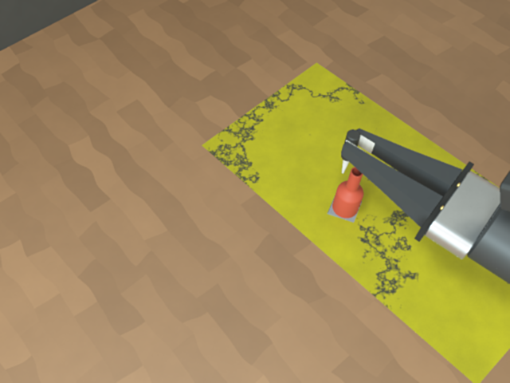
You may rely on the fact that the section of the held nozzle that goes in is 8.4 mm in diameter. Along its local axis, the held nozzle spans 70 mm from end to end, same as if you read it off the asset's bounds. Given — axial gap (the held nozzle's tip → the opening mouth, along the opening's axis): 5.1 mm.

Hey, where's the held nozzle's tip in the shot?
[342, 172]
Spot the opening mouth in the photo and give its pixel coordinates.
[357, 171]
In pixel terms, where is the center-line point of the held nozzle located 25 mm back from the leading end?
[346, 159]
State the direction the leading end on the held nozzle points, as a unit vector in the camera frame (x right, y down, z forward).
[-0.04, 0.54, 0.84]
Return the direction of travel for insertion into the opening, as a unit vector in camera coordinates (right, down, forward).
[-0.05, 0.53, 0.85]
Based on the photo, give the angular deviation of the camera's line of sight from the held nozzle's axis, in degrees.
36
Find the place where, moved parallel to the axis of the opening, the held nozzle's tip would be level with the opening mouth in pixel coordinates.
[342, 175]
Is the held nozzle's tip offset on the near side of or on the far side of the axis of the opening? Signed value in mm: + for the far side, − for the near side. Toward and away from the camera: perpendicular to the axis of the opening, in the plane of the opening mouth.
-10.7
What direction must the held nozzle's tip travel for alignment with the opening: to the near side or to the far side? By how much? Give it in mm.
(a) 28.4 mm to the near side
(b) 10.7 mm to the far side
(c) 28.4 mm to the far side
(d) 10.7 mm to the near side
b
